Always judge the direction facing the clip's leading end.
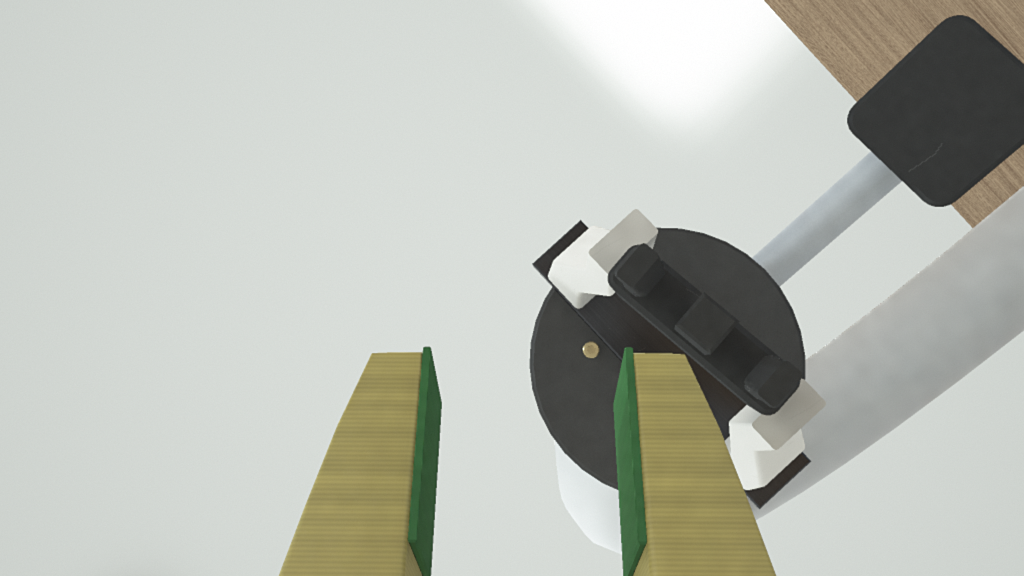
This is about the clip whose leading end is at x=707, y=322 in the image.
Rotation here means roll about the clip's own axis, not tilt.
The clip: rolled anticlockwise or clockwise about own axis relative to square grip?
Anticlockwise

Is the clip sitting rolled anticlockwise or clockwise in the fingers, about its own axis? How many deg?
6 deg anticlockwise
